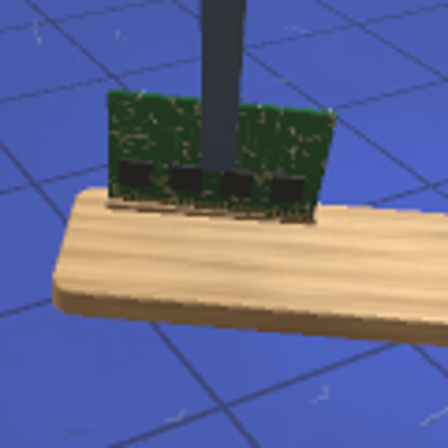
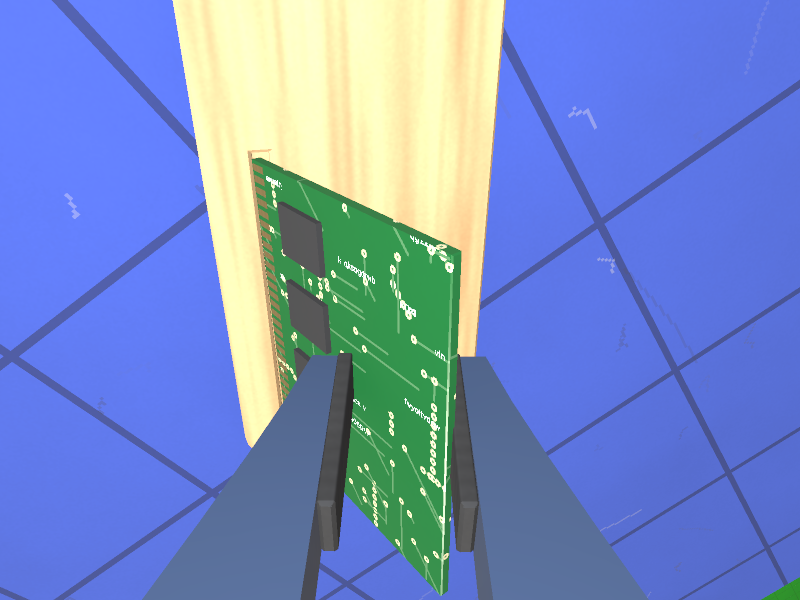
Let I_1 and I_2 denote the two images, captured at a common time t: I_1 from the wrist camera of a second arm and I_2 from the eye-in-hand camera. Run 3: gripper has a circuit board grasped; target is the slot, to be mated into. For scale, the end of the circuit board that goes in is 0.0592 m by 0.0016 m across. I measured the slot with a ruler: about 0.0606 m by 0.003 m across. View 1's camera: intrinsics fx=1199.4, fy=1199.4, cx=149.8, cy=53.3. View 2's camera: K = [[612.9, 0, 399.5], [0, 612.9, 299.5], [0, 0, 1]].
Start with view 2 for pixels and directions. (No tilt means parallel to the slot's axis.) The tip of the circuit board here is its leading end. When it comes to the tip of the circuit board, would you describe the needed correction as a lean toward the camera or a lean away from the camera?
Toward

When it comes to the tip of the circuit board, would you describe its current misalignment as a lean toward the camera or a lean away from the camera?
Away

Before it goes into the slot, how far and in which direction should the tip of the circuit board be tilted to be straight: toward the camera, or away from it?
2° toward the camera

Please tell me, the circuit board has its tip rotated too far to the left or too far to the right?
Too far to the left.

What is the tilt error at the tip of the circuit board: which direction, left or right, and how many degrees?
Left, 25°

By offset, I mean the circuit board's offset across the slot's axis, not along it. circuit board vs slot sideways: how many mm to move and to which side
0.7 mm, right

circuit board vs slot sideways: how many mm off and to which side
0.7 mm, left

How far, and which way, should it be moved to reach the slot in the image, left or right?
0.7 mm right
